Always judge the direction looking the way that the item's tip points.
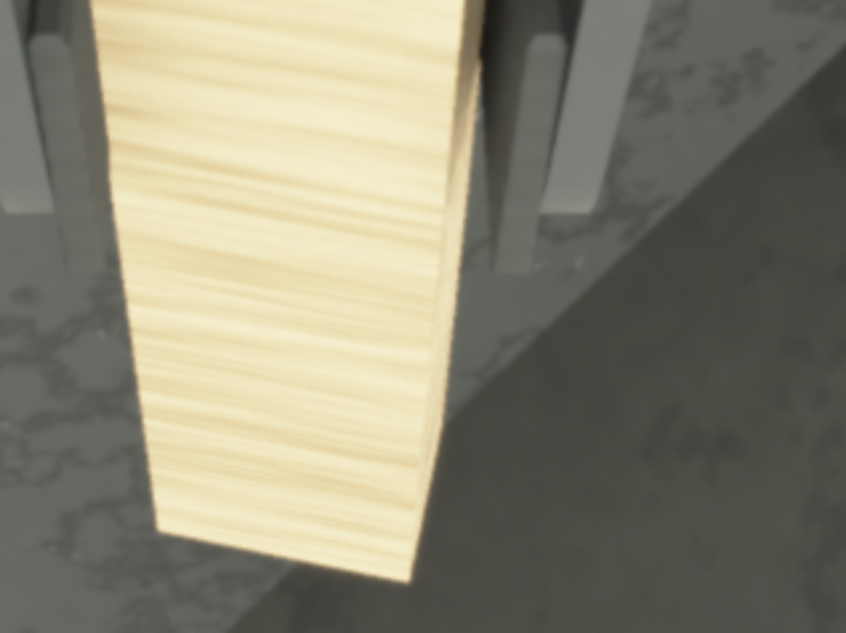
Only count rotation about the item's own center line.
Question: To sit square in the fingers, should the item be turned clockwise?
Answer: no
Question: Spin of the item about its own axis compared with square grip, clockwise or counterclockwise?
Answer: clockwise
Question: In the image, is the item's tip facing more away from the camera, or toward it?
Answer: away
